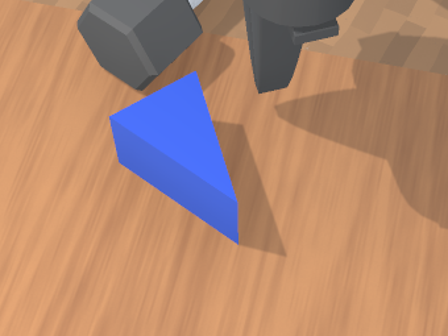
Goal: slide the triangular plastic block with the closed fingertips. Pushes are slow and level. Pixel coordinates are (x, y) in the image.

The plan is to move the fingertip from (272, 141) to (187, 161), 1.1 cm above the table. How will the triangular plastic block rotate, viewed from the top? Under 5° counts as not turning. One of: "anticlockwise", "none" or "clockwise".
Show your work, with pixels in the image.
In the image, it goes mostly left.
The center of mass is at (182, 151). Projected to the push's height, it's at (183, 161).
The push's line passes through the center of mass.
Pushing left, through the center of mass, slides it with almost no turn.
Answer: none
